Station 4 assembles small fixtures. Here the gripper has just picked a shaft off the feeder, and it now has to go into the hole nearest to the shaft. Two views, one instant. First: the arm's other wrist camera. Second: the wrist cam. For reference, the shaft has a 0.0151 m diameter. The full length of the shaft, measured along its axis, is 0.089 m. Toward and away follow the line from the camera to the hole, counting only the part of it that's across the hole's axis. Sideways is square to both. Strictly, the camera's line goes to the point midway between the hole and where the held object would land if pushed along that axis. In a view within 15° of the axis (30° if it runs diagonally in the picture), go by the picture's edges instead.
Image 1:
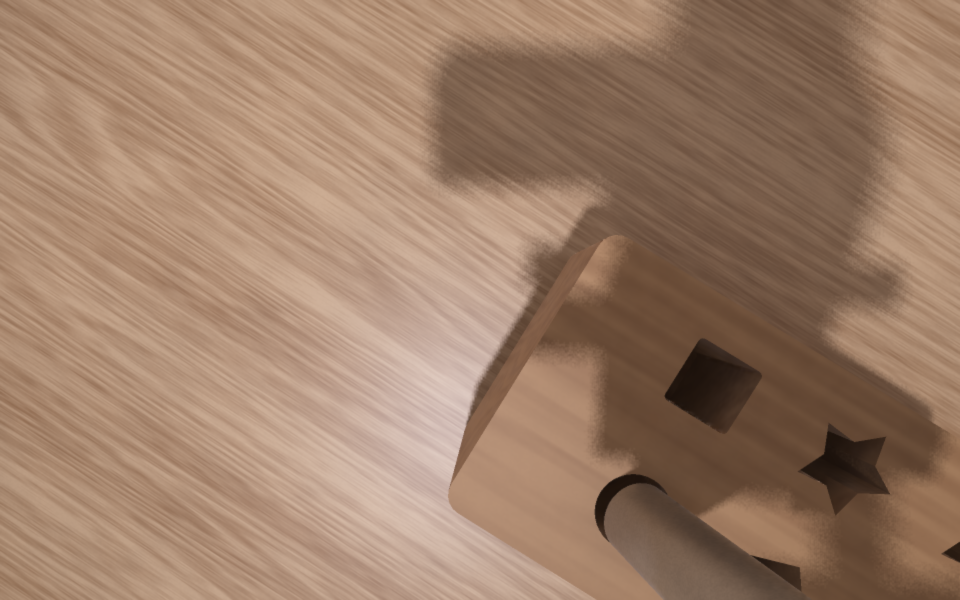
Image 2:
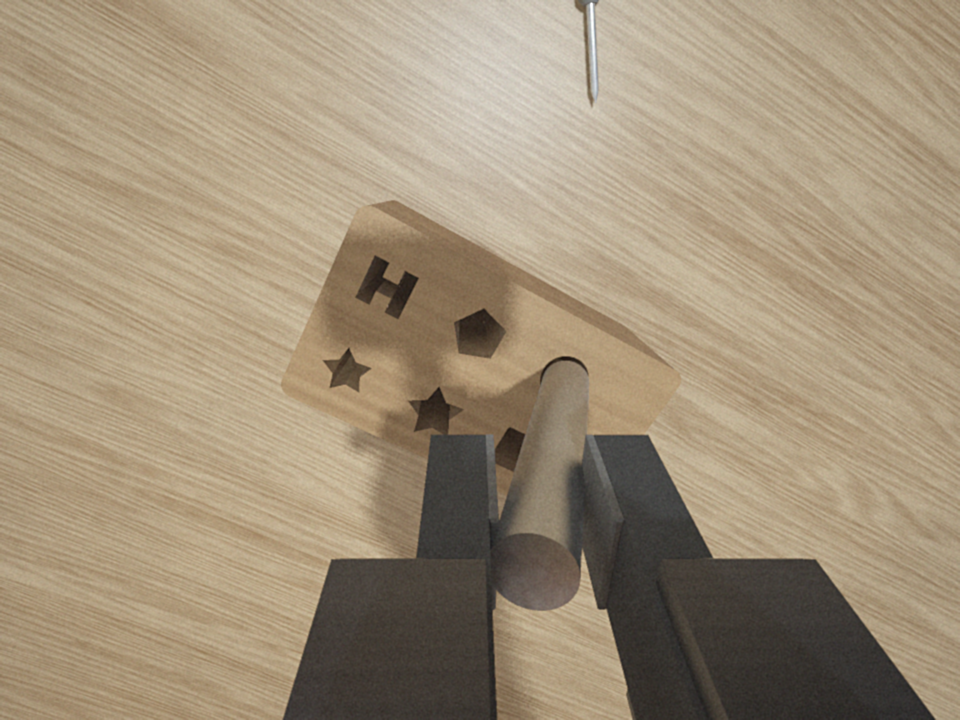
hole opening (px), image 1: (633,512)
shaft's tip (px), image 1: (638,519)
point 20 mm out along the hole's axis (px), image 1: (658,554)
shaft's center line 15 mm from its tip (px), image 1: (677,553)
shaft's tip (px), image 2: (565,382)
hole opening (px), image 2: (564,378)
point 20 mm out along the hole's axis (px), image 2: (577,404)
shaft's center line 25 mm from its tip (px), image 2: (560,413)
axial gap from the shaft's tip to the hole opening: 3 mm
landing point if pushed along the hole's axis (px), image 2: (563,378)
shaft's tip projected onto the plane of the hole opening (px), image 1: (634,512)
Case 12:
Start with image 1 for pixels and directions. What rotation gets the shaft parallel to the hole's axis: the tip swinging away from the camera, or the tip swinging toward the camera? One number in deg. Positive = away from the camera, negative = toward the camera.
10
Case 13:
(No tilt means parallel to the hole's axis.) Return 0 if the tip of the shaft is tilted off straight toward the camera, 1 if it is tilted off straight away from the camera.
0
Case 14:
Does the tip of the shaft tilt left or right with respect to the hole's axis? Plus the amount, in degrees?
11° left
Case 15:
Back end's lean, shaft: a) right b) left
a
